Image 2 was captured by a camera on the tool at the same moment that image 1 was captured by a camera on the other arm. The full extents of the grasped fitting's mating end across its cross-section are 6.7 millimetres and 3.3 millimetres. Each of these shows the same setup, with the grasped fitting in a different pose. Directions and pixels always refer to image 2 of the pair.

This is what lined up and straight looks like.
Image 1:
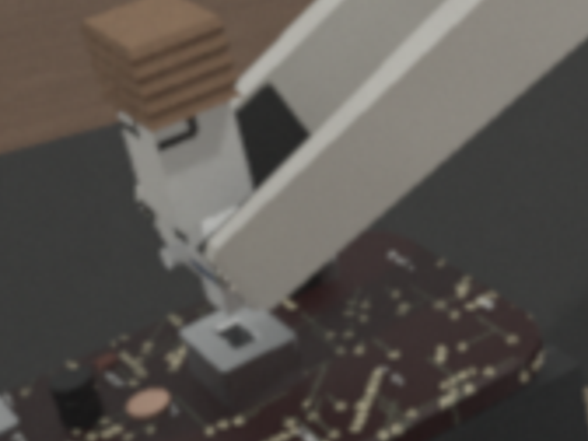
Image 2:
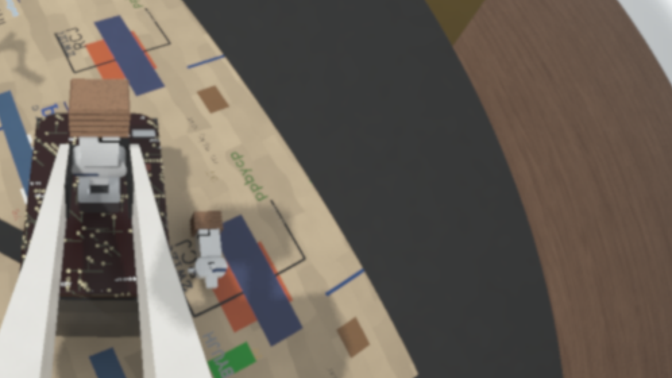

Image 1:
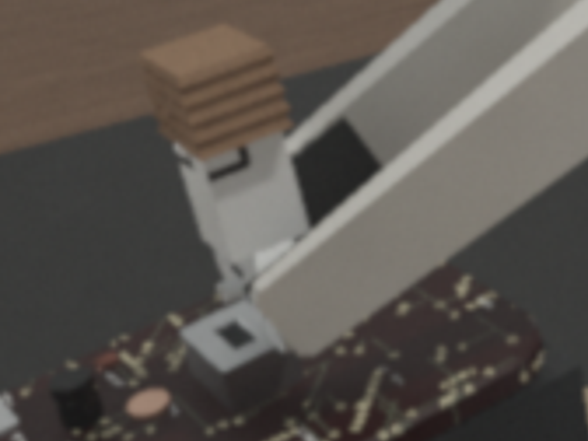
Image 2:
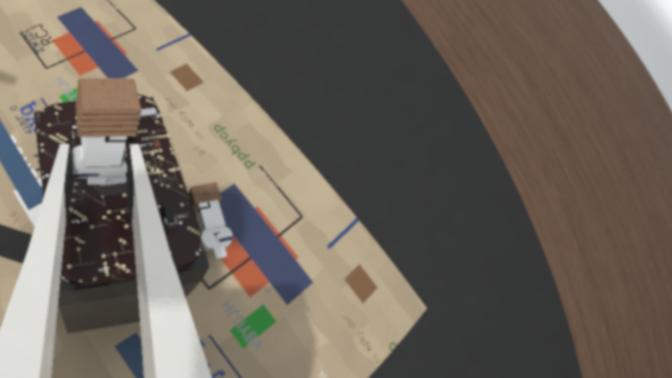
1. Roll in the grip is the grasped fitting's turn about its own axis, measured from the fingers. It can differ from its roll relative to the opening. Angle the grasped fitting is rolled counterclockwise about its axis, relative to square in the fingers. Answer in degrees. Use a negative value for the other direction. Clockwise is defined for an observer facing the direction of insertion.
6
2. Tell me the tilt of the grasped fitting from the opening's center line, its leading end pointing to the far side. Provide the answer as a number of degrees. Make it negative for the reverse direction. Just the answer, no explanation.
-1
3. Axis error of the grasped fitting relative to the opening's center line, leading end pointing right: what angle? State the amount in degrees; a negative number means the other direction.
-5

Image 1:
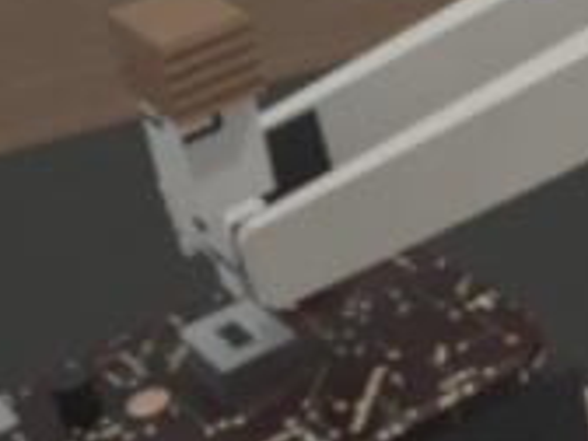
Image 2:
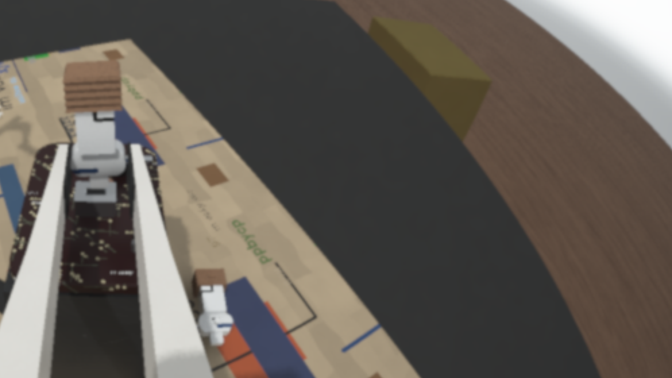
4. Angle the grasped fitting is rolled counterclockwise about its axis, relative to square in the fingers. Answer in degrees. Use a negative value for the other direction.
0
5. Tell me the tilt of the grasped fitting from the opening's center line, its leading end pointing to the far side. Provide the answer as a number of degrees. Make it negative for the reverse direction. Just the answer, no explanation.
0
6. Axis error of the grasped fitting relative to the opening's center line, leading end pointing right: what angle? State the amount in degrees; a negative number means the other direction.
4

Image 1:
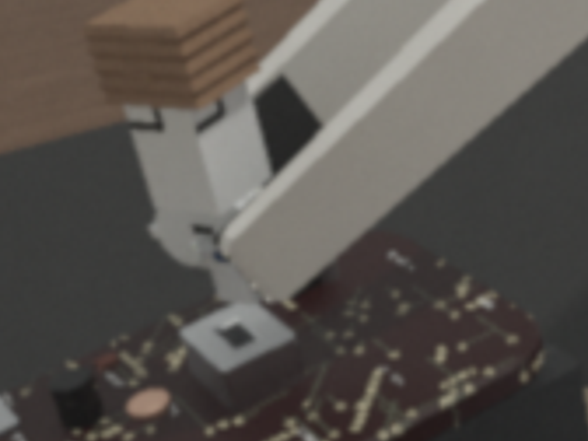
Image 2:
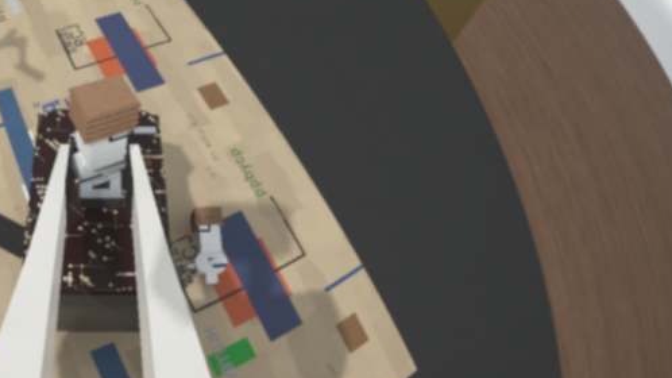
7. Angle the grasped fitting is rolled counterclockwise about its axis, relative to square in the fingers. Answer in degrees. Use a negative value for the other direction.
24
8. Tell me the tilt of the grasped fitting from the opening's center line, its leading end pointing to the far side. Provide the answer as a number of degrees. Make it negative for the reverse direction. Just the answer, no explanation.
0
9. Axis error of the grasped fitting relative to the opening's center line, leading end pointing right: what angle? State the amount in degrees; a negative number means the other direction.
-3

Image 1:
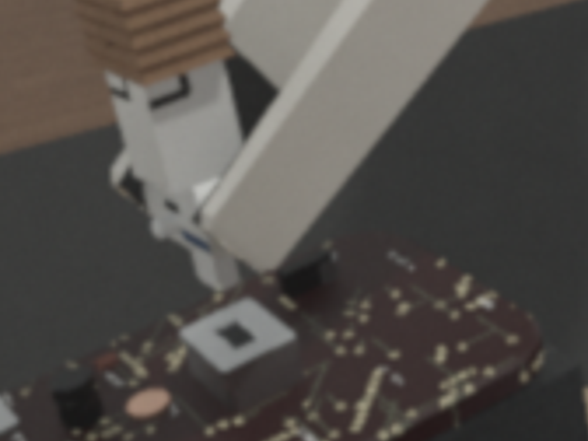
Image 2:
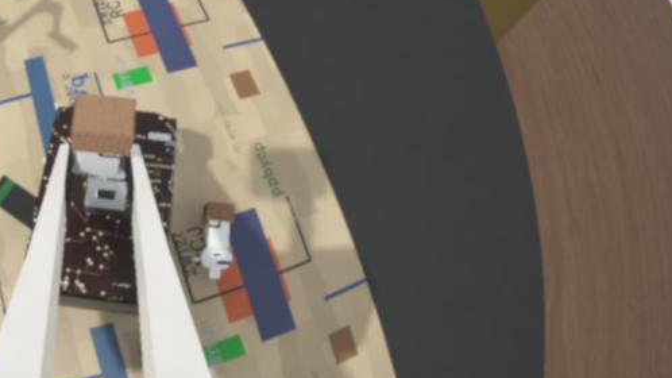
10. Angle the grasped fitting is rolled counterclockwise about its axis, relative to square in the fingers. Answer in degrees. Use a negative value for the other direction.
-5
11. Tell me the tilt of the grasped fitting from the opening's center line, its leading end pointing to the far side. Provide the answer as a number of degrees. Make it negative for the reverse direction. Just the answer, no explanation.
3
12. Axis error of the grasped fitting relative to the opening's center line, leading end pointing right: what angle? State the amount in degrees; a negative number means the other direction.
-4

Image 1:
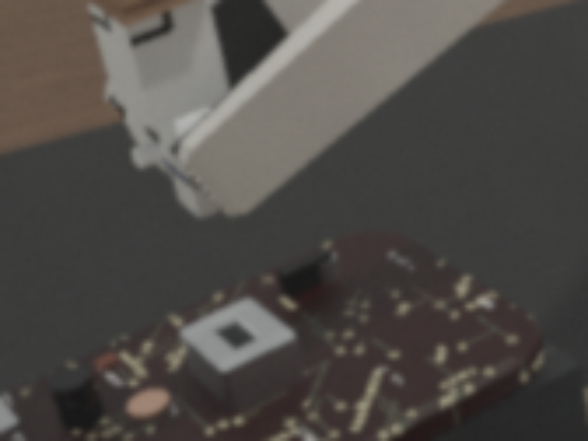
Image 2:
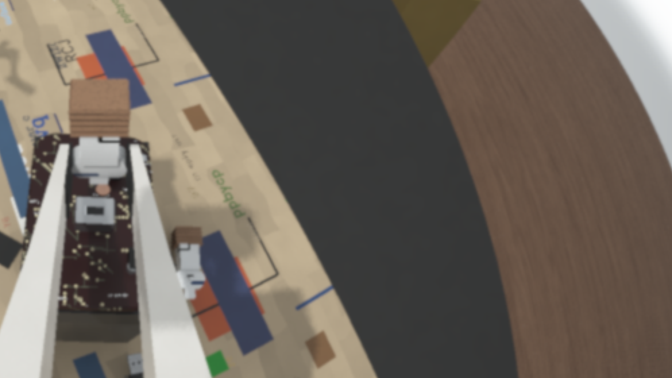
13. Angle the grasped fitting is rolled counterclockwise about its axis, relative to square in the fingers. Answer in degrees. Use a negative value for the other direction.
0
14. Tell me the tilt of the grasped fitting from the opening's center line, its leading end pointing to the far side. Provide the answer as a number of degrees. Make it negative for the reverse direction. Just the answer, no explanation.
0
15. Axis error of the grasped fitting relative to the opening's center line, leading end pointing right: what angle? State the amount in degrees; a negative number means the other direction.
4
